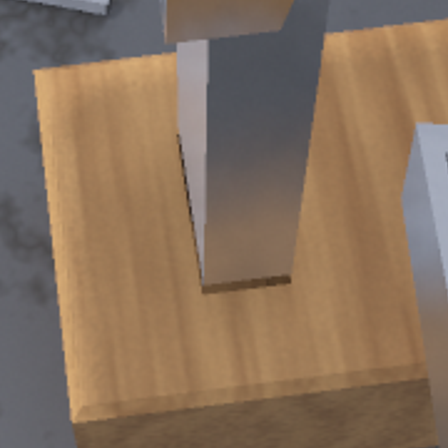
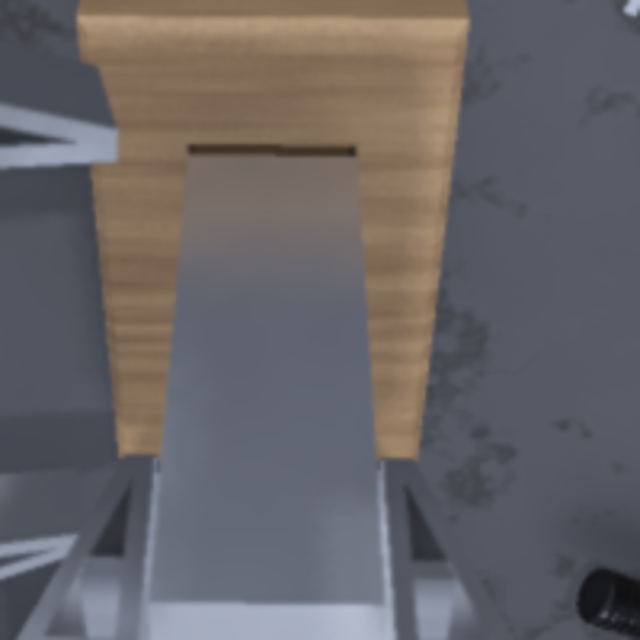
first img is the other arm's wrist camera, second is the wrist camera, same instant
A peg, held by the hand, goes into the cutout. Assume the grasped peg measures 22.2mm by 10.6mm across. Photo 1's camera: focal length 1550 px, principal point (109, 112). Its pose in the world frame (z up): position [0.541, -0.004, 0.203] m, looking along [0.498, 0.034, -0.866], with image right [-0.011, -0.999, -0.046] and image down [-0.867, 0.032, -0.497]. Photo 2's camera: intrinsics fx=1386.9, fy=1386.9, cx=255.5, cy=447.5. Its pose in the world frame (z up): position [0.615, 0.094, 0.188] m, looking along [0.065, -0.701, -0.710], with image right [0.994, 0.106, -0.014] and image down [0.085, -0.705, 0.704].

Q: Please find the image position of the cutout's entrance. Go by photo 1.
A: (232, 206)
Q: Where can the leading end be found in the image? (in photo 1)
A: (233, 197)
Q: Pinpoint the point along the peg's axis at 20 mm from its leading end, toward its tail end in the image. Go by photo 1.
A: (237, 117)
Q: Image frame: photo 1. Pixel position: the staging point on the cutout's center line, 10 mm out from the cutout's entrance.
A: (234, 169)
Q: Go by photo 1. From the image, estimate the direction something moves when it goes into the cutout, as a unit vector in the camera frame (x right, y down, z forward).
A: [0.05, 0.50, 0.87]
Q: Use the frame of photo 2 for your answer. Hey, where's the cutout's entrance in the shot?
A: (271, 179)
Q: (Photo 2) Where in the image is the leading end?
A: (272, 190)
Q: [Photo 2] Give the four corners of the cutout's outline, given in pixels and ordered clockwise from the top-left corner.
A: (187, 144), (357, 145), (352, 213), (190, 212)
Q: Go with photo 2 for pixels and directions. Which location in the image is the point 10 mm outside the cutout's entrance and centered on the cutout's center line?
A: (271, 223)
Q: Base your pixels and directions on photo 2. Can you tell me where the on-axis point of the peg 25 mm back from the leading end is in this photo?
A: (270, 307)
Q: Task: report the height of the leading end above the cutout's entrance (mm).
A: 2.4
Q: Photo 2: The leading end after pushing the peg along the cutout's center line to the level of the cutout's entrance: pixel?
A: (272, 179)
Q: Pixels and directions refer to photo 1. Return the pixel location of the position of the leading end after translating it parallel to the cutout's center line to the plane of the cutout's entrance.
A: (232, 206)
